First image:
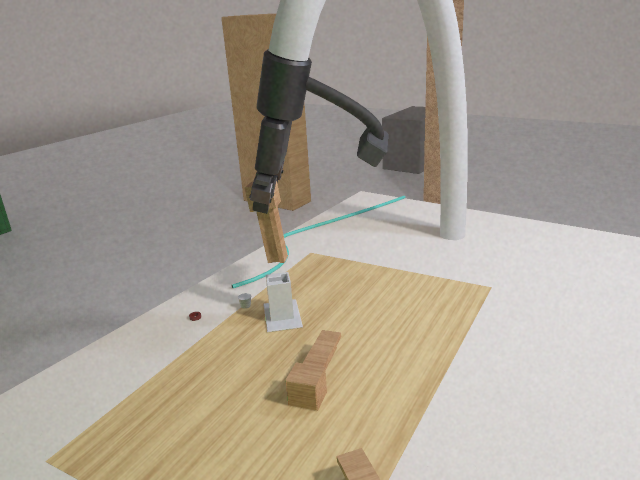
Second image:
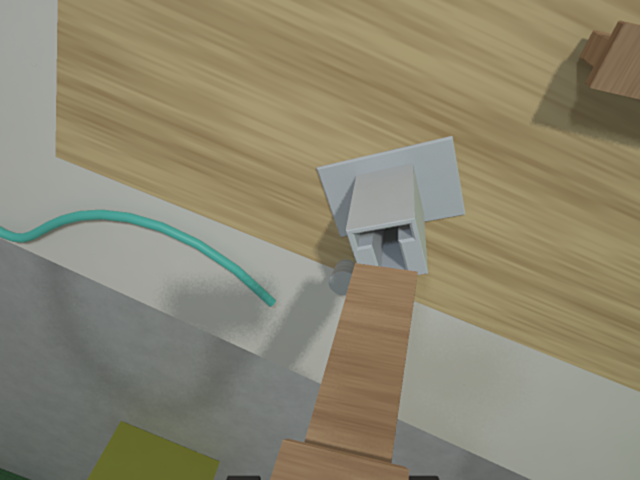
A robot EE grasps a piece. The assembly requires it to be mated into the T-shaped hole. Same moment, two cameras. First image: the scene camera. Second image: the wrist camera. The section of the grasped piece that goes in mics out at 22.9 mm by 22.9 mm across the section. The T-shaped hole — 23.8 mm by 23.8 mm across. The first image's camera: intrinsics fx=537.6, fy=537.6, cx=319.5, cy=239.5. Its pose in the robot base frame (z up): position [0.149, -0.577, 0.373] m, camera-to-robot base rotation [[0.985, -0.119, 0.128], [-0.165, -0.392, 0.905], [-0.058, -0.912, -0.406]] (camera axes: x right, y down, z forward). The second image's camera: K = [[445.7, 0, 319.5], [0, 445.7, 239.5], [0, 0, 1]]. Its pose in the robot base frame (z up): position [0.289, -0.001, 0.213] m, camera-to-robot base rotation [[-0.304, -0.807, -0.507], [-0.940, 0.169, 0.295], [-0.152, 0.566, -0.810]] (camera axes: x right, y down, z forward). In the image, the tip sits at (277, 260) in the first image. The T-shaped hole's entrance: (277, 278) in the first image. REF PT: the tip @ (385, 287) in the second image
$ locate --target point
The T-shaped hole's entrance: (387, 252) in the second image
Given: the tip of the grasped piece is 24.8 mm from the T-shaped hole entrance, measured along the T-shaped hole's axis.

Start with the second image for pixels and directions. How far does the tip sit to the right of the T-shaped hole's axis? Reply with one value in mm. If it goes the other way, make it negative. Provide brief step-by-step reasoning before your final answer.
Tip at (385, 287), T-shaped hole at (387, 252)
Gap along the axis ≈ 24.8 mm
Pushed straight in, it lands at (387, 249)
Its miss has a component of 0.5 px left
Scale that way ≈ 2.35 px/mm
Offset = 0.5 / 2.35 = 0.2 mm
So: -0.2

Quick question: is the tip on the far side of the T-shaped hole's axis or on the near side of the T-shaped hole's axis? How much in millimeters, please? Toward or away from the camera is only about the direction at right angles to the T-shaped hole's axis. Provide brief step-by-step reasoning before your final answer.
The second image: tip at (385, 287), T-shaped hole at (387, 252)
The first image: tip at (277, 260), T-shaped hole at (277, 278)
Let g be the gap along the axis, d the offset away from the second image's camera, and s the offset to the right in the second image
s ≈ -0.2 mm
In the second image it looks 13.2 mm out along the axis: 0.59 g + 0.81 d = 13.2
In the first image it looks 21.9 mm out along the axis: 0.89 g + 0.1 d - 0.45 s = 21.9
Solving: g = 24.7 mm, d = -1.7 mm
So: Near side, 1.7 mm

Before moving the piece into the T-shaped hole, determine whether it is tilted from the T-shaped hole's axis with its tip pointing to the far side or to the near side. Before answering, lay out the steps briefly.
Tip at (385, 287)
50 mm back along its center line: (360, 407)
If it were straight, that would be at (379, 398)
The difference has a component of 14.0 px to the far side
At about 2.06 px/mm, that's 14.0 / 2.06 = 6.8 mm
Its rear end leans asin(6.8 / 50) = 8° that way, so its tip points to the near side
So: Near side

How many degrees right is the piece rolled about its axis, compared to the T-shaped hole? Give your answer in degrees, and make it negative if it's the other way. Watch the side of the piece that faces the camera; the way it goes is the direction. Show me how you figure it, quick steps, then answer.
Across its tip, its midline runs from (357, 282) to (414, 291)
Matched to the T-shaped hole, that would run from (358, 288) to (413, 285)
So it's rolled about 16° right
So: 16

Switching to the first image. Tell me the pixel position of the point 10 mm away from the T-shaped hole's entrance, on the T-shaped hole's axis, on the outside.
(277, 271)

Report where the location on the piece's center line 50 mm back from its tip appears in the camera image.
(269, 222)

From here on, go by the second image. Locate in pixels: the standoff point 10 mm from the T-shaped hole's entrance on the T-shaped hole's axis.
(386, 267)

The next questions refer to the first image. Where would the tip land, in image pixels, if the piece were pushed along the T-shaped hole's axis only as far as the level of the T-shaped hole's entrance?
(279, 278)

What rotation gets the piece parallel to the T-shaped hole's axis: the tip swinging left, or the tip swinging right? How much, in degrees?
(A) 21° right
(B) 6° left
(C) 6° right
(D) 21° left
B

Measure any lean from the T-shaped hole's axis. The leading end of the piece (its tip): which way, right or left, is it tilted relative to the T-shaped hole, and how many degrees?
Right, 6°
